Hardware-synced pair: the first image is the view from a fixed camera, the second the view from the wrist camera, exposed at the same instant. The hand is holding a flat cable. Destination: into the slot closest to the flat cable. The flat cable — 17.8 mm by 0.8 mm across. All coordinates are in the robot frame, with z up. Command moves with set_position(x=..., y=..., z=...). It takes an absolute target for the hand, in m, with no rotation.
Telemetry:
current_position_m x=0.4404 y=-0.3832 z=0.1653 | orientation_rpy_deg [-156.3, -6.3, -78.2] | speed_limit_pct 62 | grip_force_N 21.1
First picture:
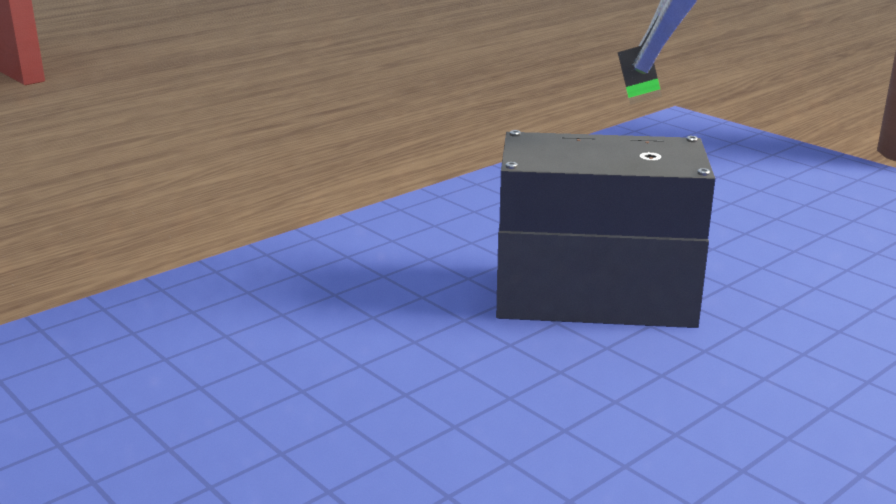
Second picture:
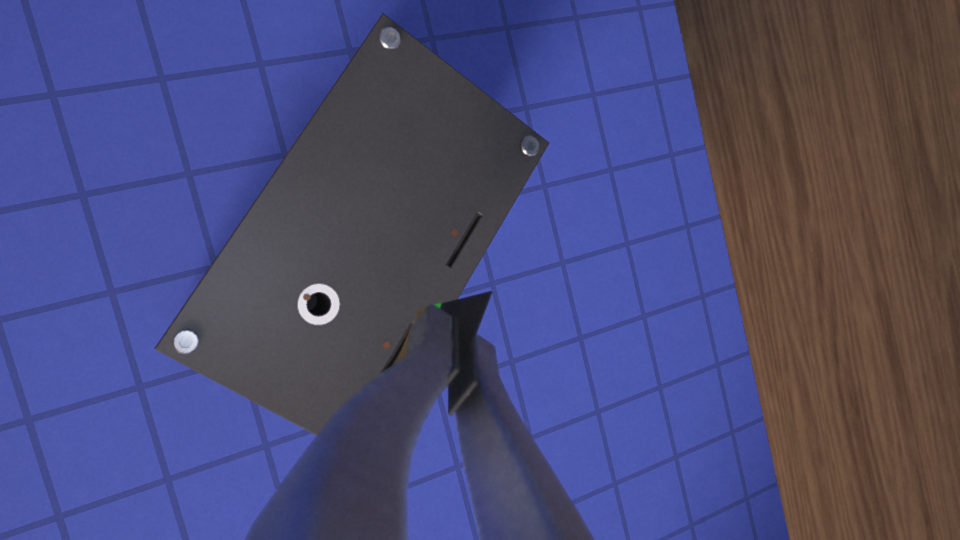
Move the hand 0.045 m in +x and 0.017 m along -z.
set_position(x=0.4854, y=-0.3832, z=0.1483)
